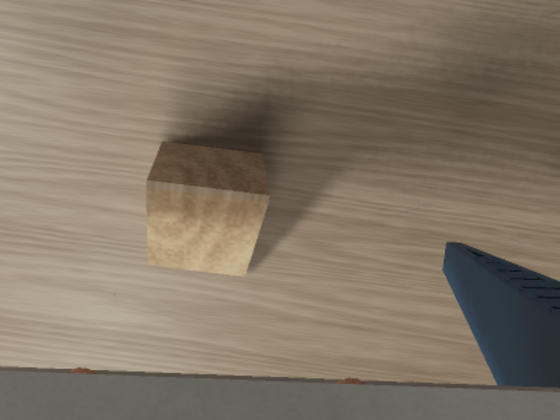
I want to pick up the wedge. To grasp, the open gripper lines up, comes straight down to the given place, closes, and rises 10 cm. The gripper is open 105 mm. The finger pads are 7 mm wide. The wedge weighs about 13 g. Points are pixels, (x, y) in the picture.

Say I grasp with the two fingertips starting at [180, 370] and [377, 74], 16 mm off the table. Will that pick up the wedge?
No.
